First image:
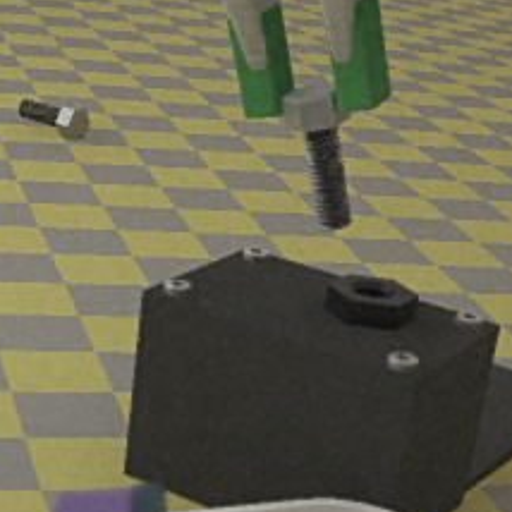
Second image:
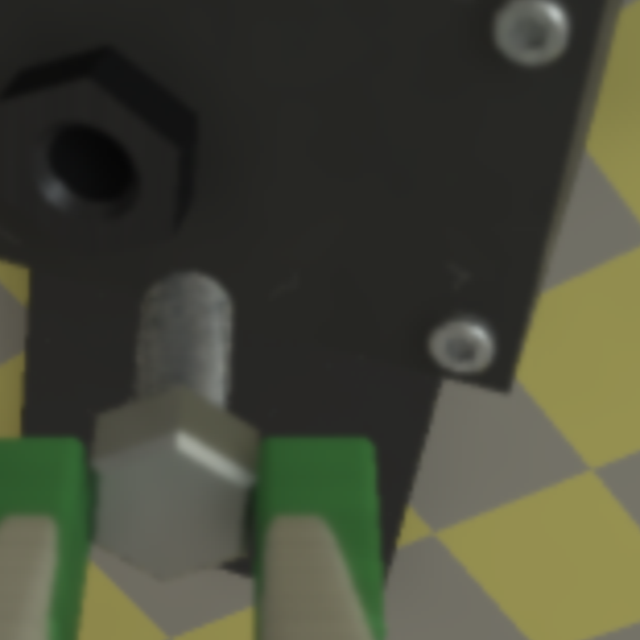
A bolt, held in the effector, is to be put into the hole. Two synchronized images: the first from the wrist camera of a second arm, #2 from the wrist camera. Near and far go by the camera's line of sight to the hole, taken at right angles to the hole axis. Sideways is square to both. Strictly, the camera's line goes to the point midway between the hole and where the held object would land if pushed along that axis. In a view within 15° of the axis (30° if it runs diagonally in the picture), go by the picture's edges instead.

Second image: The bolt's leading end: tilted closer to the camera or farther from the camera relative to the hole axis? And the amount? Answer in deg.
Farther, 14°

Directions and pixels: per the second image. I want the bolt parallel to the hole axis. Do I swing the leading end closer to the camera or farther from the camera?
Closer

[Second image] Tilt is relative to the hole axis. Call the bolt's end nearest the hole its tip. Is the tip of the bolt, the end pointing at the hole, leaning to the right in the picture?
No
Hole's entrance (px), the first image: [373, 289]
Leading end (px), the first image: [335, 225]
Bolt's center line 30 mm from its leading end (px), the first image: [313, 91]
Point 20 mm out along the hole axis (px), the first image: [389, 200]
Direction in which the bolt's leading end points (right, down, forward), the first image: [0.19, 0.88, 0.43]
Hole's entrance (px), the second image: [85, 172]
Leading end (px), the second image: [186, 309]
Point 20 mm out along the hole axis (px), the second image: [2, 303]
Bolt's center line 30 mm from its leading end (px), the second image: [170, 514]
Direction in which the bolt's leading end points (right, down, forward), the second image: [0.00, -0.61, 0.79]
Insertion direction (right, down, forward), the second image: [0.27, -0.68, 0.68]
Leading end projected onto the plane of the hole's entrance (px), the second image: [221, 242]
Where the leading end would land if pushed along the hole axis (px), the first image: [328, 269]

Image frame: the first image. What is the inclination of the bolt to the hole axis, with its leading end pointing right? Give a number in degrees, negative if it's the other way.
+17

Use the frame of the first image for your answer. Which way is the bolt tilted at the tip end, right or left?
Right

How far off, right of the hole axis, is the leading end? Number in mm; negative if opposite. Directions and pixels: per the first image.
-10.6

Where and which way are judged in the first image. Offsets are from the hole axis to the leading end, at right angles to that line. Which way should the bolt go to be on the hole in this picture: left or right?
right
